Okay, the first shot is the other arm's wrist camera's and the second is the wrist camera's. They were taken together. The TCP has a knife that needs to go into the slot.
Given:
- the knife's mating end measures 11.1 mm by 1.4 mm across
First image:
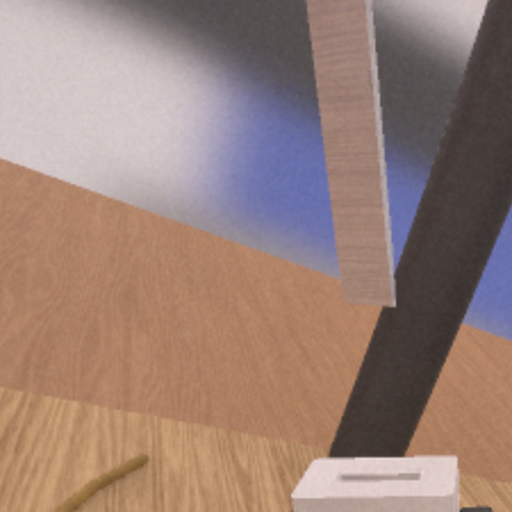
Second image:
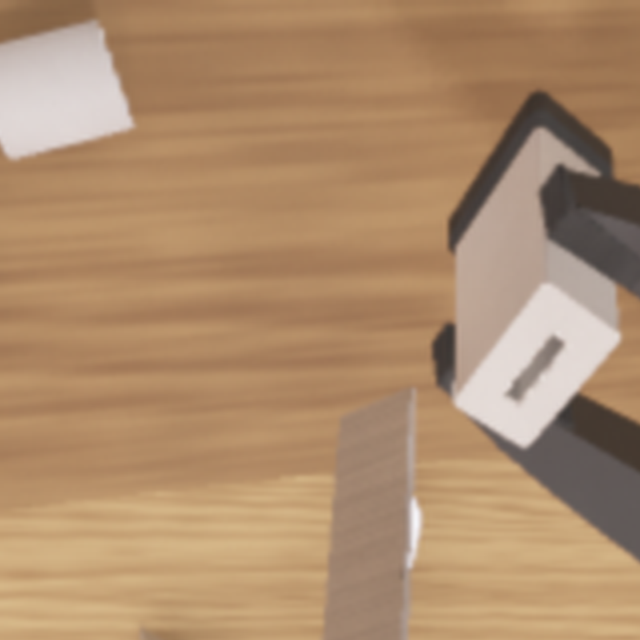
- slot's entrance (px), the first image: [379, 475]
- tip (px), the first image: [369, 304]
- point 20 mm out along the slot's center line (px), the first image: [365, 349]
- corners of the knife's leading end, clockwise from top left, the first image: [344, 302], [347, 302], [395, 306], [393, 306]
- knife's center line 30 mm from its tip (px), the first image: [349, 106]
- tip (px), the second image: [377, 403]
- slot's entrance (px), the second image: [534, 371]
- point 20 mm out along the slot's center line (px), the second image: [538, 464]
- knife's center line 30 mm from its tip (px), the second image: [368, 573]
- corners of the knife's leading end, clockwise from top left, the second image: [340, 416], [412, 386], [414, 390], [343, 420]
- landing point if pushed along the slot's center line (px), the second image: [382, 296]
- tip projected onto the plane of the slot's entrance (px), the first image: [381, 421]
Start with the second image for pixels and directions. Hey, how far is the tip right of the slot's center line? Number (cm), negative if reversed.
-2.3
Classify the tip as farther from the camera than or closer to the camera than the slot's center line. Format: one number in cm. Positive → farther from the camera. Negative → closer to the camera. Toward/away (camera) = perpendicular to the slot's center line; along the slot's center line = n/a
-1.1
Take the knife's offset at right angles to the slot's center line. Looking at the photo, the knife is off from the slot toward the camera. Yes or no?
Yes
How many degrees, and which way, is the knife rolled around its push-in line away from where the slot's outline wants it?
30° clockwise.
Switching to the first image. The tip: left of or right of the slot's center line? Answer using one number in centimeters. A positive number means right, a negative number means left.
0.1
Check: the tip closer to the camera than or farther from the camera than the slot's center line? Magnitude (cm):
farther, 2.5 cm
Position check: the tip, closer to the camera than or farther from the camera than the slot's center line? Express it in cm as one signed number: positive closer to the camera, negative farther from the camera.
-2.5
